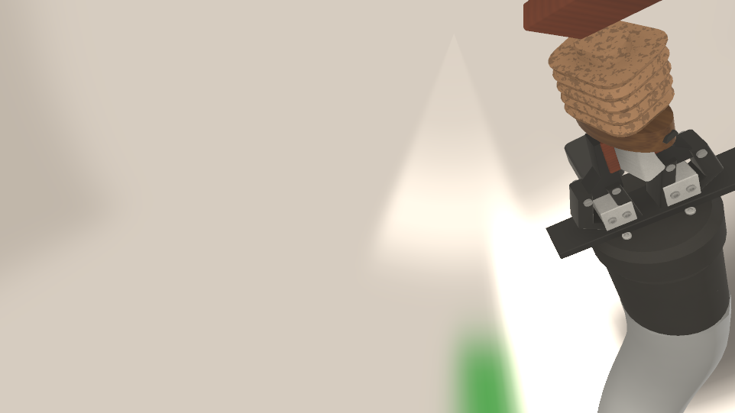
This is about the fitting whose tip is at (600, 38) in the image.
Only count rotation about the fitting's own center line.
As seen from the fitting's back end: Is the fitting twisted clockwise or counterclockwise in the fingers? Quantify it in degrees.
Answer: 23° clockwise

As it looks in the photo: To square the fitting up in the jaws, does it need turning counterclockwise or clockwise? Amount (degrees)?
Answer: 23° clockwise

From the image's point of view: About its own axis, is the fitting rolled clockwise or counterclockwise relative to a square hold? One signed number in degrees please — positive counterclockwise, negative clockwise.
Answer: 23

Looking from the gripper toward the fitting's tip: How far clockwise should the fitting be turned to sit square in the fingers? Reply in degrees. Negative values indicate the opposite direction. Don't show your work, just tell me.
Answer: -23
